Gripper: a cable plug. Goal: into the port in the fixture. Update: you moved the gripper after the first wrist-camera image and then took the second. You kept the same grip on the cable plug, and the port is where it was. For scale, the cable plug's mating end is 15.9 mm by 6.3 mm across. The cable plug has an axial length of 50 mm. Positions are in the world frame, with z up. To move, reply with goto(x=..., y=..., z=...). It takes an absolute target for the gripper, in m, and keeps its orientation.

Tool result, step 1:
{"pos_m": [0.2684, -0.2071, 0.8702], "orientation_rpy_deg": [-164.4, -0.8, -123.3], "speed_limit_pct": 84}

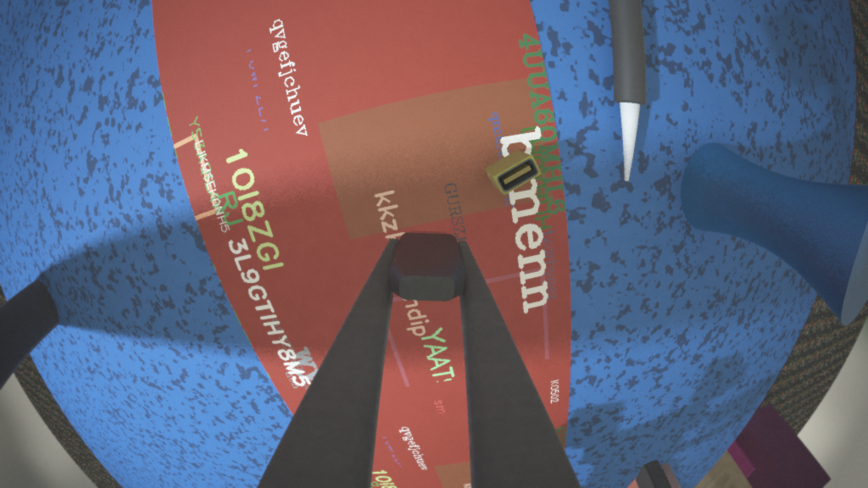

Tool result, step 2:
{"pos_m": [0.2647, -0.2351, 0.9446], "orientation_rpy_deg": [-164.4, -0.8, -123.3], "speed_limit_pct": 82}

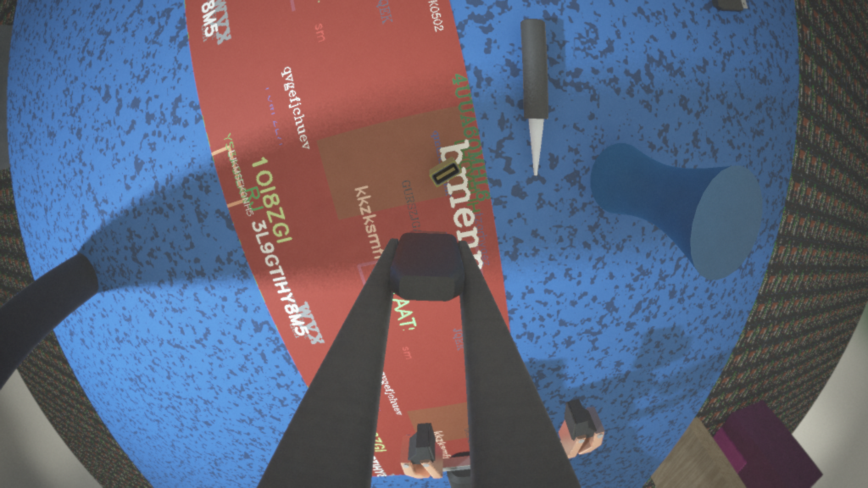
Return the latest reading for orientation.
[-164.4, -0.8, -123.3]
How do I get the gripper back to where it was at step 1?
goto(x=0.2684, y=-0.2071, z=0.8702)
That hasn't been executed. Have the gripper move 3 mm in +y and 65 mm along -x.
goto(x=0.1997, y=-0.2321, z=0.9446)
